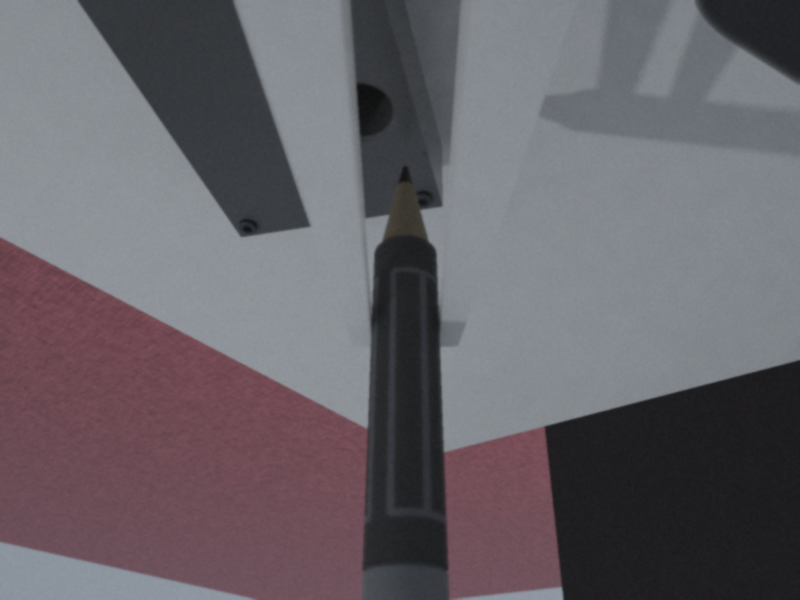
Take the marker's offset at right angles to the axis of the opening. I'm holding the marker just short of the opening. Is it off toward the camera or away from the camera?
It's off away from the camera.

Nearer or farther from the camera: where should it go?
nearer

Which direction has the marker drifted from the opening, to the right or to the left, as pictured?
It has drifted to the right.
